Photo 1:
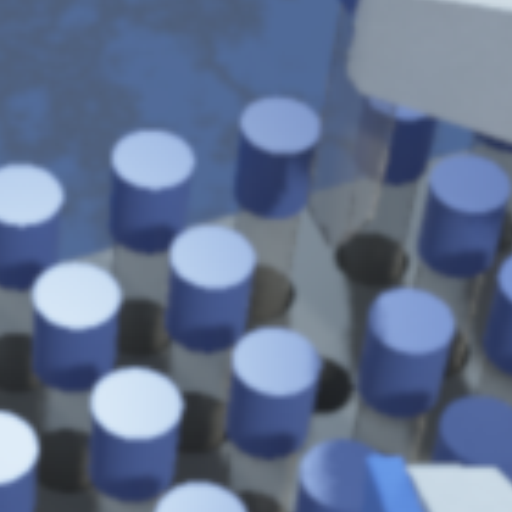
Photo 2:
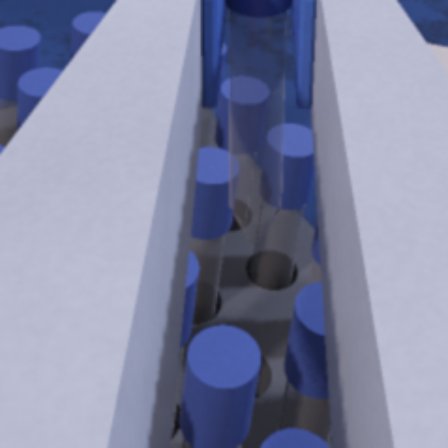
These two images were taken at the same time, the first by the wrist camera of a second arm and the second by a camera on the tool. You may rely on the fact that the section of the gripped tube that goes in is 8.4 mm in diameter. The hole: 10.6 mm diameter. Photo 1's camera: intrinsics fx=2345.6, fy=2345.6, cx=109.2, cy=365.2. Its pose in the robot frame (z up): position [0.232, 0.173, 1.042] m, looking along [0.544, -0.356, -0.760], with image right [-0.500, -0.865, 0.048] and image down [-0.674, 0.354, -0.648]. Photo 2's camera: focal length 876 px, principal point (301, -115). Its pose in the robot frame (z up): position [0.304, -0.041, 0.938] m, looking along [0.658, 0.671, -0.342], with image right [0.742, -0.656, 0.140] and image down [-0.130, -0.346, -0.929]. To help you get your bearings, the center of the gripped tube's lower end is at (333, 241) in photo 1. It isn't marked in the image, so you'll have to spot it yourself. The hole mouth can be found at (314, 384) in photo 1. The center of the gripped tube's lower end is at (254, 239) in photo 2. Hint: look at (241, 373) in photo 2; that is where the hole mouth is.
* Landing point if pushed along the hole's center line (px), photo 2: (235, 369)
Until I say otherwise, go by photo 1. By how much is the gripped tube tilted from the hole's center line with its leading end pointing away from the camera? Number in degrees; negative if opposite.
6.2
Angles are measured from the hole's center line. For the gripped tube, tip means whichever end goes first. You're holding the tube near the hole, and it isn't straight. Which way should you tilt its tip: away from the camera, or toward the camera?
toward
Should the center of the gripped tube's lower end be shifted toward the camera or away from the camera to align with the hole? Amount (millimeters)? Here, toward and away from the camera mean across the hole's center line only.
Away, 1 mm
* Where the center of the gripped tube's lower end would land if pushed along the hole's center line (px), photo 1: (307, 391)
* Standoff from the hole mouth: 29 mm
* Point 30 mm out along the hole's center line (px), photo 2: (263, 238)
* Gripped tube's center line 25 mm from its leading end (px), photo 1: (359, 109)
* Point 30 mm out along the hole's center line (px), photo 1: (342, 228)
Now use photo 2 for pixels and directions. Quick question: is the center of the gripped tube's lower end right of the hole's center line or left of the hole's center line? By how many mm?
Left, 1 mm
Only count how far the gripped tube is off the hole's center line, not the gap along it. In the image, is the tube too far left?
Yes
